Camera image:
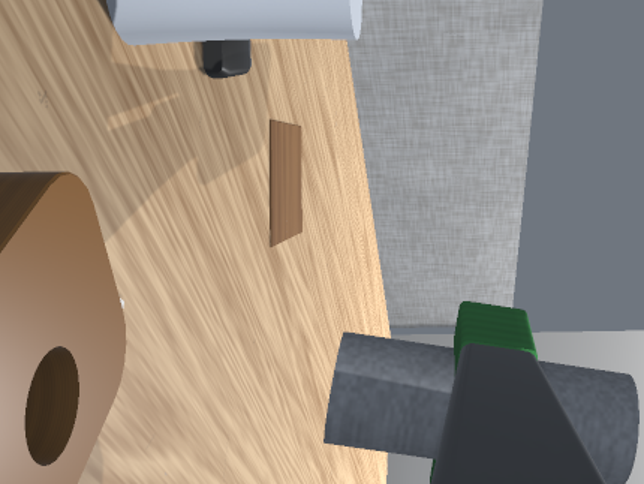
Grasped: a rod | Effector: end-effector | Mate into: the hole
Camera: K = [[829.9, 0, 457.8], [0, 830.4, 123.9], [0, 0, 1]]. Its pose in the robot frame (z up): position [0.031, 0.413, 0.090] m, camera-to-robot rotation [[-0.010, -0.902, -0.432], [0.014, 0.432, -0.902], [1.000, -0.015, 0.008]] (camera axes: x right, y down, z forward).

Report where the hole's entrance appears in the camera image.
(53, 404)
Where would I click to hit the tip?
(334, 386)
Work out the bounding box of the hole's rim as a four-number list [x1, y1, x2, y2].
[25, 346, 79, 465]
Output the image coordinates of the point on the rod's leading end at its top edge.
(344, 331)
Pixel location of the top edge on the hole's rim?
(61, 346)
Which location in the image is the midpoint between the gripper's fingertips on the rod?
(477, 395)
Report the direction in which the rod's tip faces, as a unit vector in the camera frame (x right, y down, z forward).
[-0.99, -0.16, -0.04]
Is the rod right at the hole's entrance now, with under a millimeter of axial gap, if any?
No
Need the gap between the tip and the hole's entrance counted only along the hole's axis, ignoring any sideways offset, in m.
0.0365 m
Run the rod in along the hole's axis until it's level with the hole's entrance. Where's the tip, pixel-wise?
(67, 391)
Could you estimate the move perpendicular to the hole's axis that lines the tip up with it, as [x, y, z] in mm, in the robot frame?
[1.1, 3.8, 0.0]
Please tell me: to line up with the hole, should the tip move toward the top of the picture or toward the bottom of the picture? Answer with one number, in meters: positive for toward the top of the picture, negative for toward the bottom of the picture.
-0.0017
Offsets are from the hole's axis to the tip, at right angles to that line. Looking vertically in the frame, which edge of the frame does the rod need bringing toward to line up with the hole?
The bottom edge
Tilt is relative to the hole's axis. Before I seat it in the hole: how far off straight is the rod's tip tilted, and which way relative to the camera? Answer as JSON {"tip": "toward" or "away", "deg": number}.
{"tip": "toward", "deg": 5}
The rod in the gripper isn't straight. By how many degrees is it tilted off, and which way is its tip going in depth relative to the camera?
5°, tip toward the camera
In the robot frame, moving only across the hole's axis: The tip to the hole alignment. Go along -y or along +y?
+y
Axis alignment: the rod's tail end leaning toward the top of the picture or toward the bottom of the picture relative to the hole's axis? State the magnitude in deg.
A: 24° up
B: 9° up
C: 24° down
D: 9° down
D
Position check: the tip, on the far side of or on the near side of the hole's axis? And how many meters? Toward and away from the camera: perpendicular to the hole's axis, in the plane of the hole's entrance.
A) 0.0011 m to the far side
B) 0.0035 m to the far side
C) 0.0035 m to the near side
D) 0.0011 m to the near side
B
